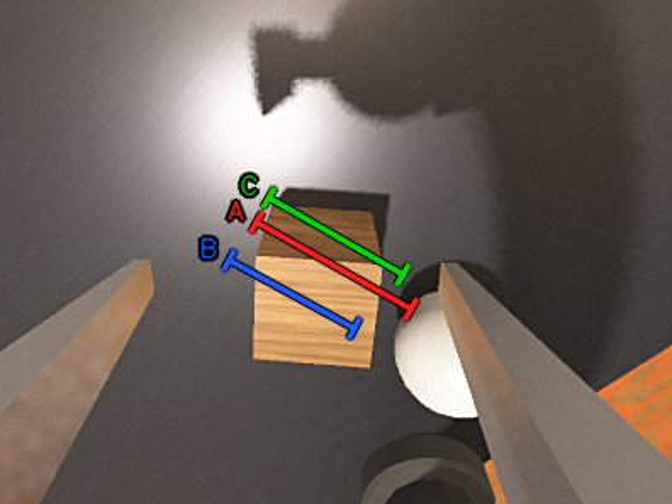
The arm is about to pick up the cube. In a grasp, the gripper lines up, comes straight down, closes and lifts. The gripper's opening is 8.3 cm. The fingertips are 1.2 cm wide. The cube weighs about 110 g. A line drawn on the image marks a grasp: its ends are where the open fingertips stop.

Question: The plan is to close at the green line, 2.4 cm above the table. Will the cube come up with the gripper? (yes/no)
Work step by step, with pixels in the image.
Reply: Open fingertips: (268, 197) and (402, 274)
Way in: clear.
The fingers overlap it by 3.3 cm from their tips.
They meet a corner or a slope.
That's too steep for friction to hold.
Answer: no
